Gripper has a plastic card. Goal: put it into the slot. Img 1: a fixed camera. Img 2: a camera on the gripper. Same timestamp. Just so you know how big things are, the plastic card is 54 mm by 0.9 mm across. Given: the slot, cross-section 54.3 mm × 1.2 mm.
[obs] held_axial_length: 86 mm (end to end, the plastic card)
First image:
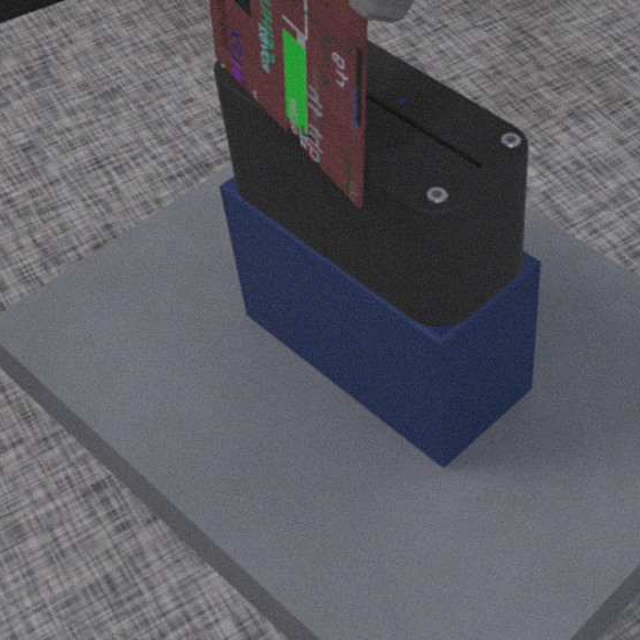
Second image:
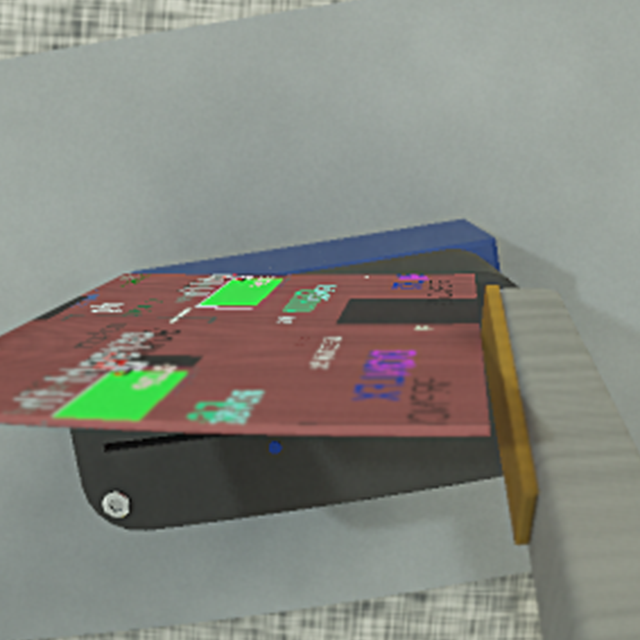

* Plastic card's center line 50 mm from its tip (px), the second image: [235, 341]
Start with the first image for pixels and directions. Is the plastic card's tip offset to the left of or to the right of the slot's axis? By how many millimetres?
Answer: Left, 23 mm
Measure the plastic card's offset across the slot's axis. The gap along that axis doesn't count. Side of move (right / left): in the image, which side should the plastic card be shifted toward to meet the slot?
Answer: Right
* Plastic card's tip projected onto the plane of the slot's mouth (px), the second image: [296, 273]
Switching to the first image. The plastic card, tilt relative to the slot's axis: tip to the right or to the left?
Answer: Left
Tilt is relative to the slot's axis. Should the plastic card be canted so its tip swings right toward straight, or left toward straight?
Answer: Right
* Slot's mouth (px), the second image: [271, 425]
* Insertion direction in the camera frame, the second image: [-0.02, -0.02, 1.00]
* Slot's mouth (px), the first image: [390, 110]
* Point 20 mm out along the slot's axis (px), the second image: [265, 459]
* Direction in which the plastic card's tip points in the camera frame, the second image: [0.09, -0.04, 0.99]
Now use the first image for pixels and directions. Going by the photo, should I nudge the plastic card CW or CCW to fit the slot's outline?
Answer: Nudge it 8° CCW.
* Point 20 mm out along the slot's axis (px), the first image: [386, 35]
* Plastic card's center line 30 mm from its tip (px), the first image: [280, 16]
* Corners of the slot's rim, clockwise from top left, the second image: [111, 443], [432, 395], [433, 402], [112, 450]
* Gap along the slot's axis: 5 mm
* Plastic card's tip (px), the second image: [296, 277]
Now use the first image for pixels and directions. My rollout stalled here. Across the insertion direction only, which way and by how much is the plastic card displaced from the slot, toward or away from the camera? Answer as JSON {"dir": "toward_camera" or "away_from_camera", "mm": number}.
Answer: {"dir": "toward_camera", "mm": 9}
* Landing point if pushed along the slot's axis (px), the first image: [288, 145]
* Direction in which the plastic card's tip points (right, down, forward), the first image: [-0.08, 0.58, 0.81]
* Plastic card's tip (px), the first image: [285, 128]
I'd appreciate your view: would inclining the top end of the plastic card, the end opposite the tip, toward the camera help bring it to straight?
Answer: No
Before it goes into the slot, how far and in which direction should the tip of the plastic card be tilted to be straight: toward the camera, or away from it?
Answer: 5° toward the camera
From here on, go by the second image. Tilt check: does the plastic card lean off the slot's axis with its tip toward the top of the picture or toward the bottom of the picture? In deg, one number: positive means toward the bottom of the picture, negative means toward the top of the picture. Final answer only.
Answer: -1
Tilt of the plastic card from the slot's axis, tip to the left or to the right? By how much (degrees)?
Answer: Right, 7 deg
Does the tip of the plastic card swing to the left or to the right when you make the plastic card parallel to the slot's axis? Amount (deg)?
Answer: Left, 7 deg
